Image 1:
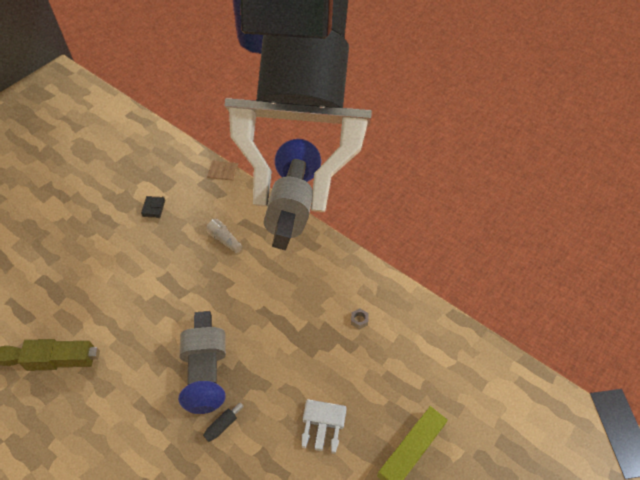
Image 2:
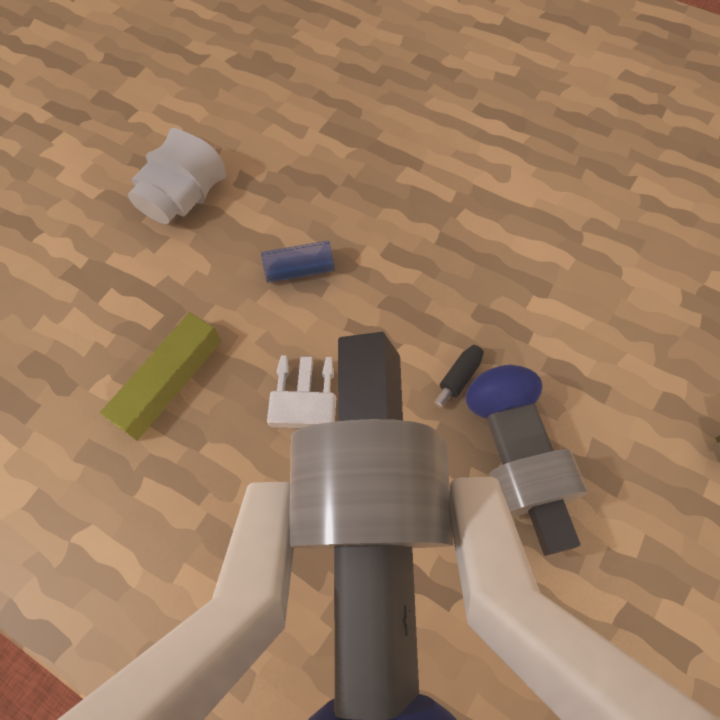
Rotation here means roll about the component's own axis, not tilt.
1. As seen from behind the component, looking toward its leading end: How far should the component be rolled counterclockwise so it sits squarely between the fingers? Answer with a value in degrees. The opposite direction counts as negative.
-15

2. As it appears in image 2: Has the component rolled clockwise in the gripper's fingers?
no

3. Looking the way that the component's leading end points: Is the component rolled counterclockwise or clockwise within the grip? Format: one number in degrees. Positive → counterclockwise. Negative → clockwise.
15

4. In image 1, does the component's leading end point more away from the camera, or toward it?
toward

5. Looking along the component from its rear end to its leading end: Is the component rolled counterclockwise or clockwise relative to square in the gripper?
counterclockwise
